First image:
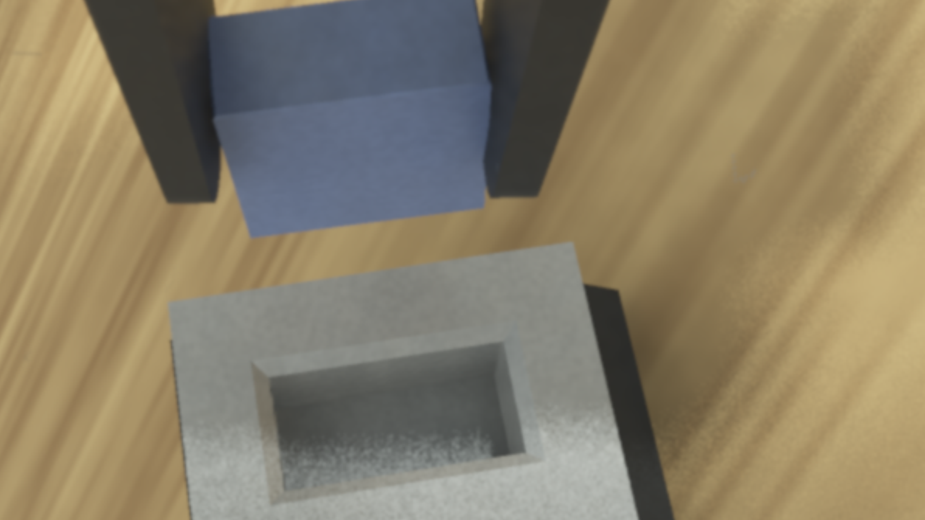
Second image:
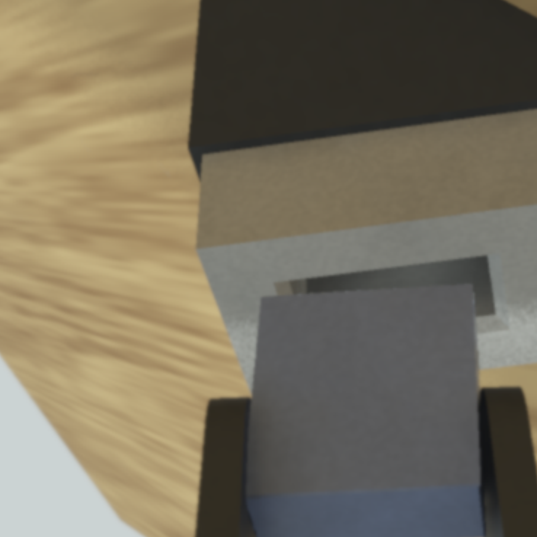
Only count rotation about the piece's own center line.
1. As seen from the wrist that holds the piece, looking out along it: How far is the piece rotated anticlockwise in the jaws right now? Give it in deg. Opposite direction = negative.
6
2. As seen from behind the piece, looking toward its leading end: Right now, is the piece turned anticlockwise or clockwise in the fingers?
Anticlockwise
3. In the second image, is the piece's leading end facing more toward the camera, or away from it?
Away
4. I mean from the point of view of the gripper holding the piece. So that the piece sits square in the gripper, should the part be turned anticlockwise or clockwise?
Clockwise
